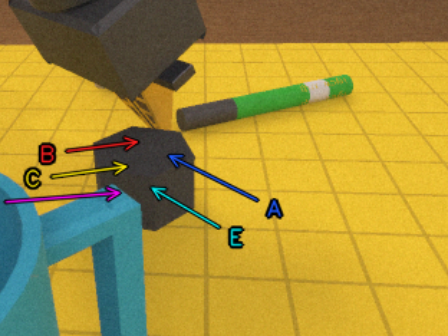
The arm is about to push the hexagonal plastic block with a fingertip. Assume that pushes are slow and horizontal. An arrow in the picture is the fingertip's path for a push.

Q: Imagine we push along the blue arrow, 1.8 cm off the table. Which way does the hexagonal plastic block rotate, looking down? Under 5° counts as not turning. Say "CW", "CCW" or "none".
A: CCW
